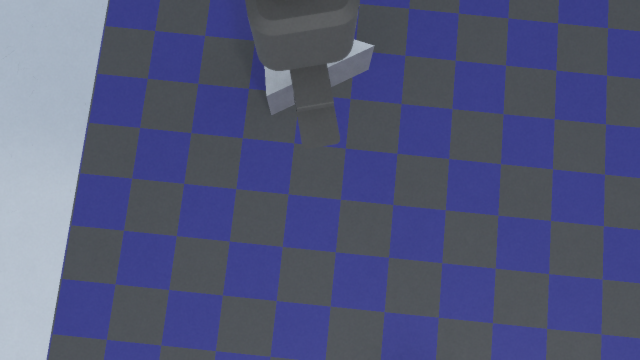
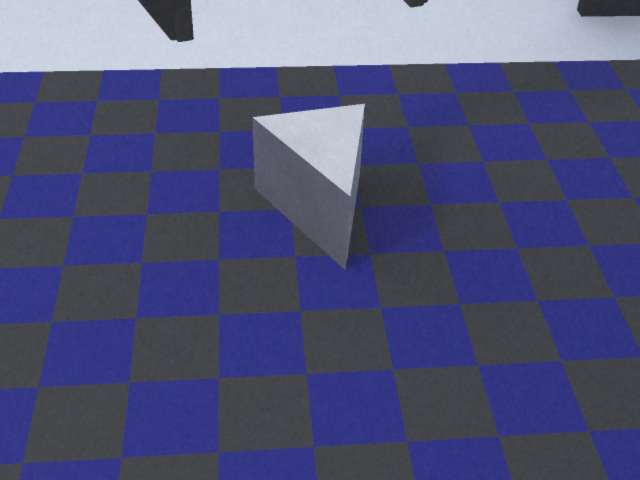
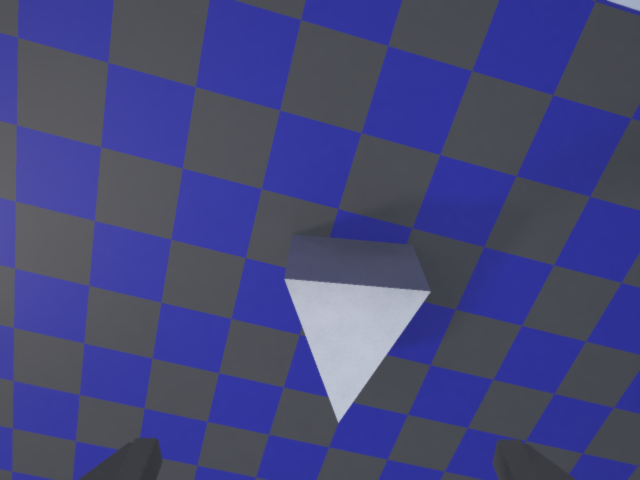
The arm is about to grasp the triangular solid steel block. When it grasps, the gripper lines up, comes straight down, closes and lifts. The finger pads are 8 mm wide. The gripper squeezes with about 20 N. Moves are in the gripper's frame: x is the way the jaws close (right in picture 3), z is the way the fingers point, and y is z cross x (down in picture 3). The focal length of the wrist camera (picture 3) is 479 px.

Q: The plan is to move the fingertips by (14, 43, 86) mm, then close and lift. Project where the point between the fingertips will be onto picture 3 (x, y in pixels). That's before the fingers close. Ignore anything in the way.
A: (355, 374)

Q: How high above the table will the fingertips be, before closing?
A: 20 mm

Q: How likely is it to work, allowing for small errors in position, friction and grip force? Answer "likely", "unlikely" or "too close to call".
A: unlikely
